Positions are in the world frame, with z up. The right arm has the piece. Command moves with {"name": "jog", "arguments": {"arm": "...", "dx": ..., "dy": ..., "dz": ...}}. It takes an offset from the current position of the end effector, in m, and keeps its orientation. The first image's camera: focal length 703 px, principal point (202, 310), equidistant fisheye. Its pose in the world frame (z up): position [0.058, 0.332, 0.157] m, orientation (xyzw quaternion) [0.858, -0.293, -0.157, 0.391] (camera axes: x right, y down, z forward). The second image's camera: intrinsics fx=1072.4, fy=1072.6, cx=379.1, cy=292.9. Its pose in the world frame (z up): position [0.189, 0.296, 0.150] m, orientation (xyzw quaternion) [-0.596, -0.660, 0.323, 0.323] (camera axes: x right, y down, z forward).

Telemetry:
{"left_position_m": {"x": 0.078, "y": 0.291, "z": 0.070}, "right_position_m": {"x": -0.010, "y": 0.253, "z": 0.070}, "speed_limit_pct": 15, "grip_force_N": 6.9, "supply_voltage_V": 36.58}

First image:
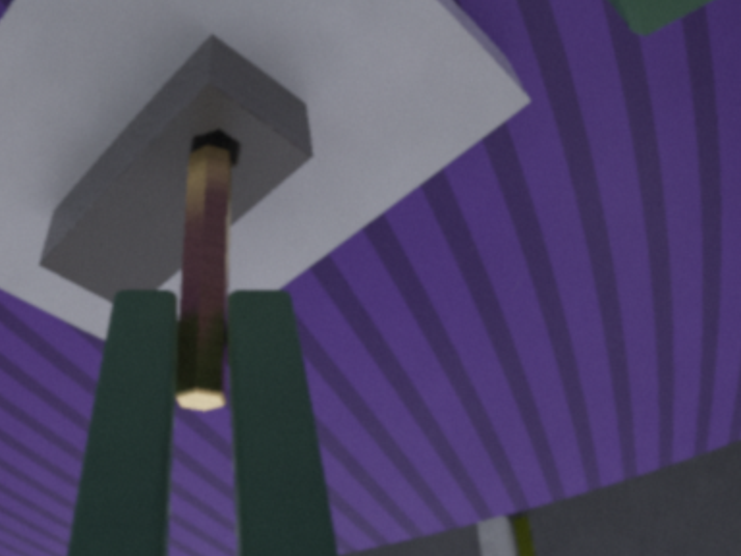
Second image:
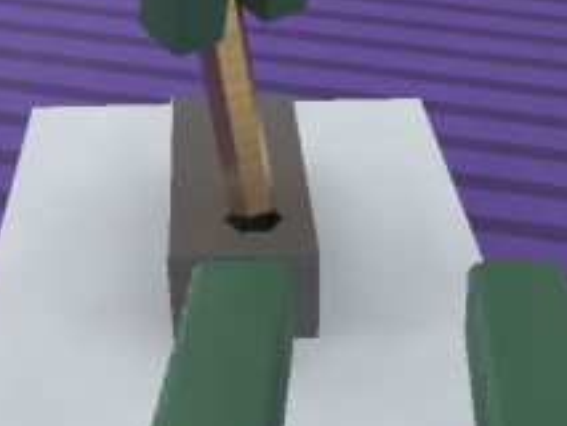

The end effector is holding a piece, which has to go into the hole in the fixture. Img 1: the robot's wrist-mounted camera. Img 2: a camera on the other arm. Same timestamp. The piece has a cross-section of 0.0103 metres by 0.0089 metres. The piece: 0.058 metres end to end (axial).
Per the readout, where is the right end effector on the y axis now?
0.253

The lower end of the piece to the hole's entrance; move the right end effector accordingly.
{"name": "jog", "arguments": {"arm": "right", "dx": 0.001, "dy": 0.000, "dz": -0.001}}
